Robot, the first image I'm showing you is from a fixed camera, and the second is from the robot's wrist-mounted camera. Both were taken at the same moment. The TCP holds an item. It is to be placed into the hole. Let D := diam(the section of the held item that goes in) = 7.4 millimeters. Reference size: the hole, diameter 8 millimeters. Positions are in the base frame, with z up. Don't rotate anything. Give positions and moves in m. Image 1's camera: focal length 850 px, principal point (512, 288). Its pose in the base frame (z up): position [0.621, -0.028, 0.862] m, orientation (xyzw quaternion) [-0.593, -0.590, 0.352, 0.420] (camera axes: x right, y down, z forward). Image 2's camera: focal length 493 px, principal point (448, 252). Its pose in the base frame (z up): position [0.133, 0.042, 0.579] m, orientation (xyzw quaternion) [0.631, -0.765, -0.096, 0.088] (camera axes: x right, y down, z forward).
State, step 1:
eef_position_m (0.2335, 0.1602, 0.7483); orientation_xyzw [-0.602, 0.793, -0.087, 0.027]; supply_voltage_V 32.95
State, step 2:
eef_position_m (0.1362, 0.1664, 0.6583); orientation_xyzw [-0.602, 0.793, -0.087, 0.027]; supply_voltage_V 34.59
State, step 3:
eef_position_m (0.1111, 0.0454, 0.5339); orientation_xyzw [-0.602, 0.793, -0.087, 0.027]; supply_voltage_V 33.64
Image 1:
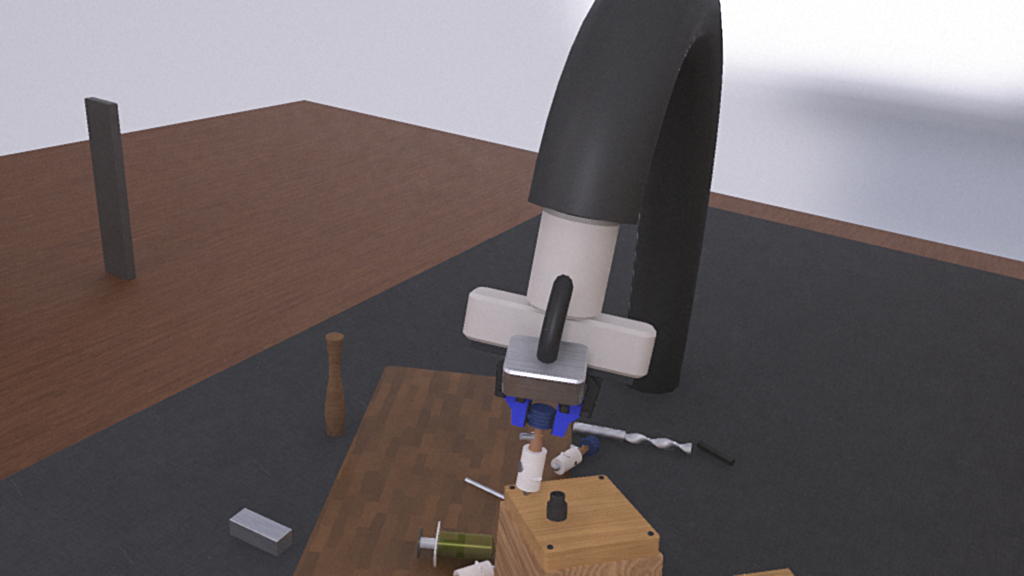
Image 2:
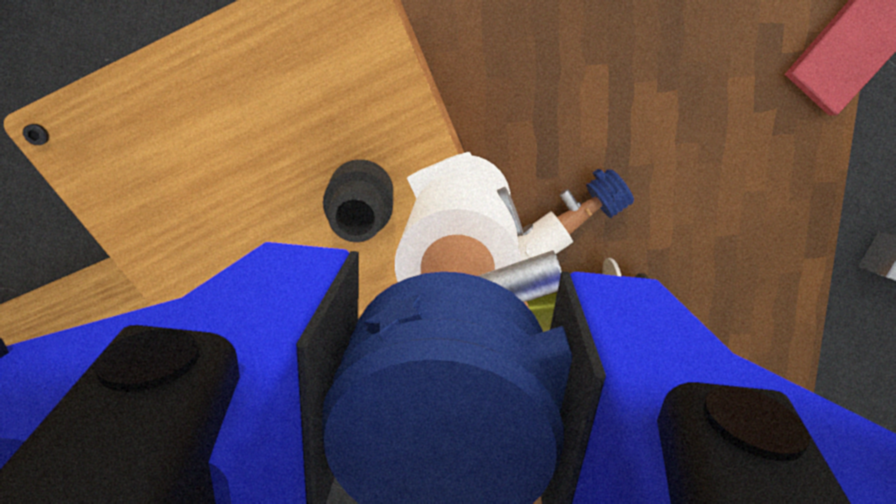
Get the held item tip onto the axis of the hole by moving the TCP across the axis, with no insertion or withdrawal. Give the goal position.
(0.1095, 0.0687, 0.5346)
